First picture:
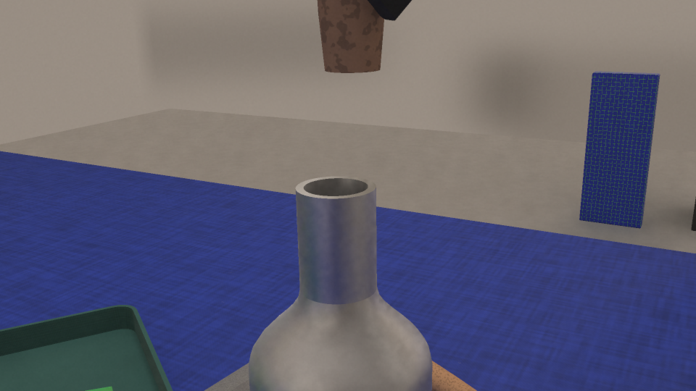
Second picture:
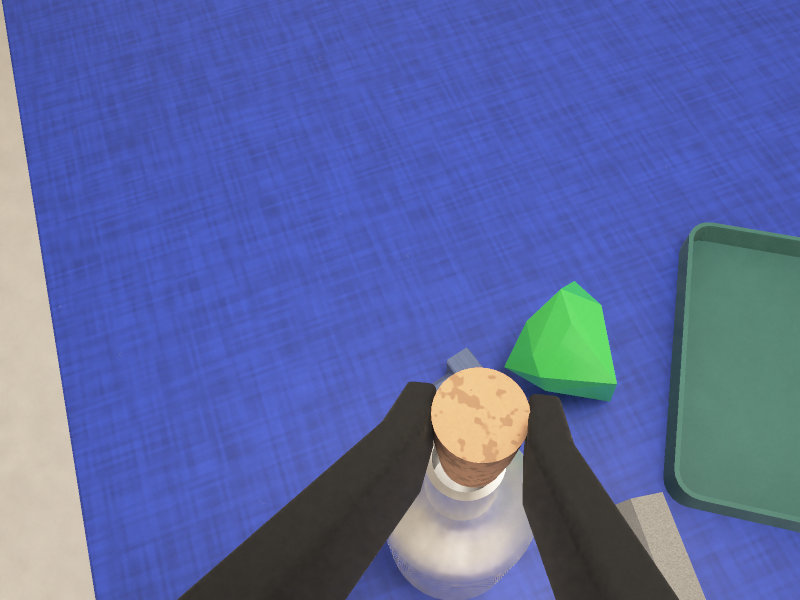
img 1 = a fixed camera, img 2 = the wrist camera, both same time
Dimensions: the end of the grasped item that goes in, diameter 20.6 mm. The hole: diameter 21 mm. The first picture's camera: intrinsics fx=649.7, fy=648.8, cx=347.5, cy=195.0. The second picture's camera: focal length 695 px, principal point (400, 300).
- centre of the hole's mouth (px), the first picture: (335, 186)
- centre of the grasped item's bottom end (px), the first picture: (352, 69)
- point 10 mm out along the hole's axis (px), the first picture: (335, 156)
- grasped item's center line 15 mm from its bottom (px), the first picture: (351, 20)
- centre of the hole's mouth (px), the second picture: (465, 458)
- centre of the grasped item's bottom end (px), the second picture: (472, 453)
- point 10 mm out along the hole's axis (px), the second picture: (466, 450)
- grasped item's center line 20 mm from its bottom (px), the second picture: (476, 432)
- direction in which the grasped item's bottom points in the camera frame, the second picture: [0.04, 0.45, 0.89]
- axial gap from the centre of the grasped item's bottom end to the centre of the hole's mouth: 36.9 mm
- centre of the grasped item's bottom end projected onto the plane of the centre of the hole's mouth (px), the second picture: (465, 484)
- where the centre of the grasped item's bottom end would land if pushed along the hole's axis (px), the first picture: (354, 182)
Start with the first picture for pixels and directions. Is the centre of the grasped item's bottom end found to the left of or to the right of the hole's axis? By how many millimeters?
right, 6.2 mm
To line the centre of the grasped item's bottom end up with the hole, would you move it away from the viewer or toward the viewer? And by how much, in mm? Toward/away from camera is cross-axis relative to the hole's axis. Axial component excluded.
toward, 5.1 mm
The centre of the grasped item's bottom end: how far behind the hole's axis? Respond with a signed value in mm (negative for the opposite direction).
5.1
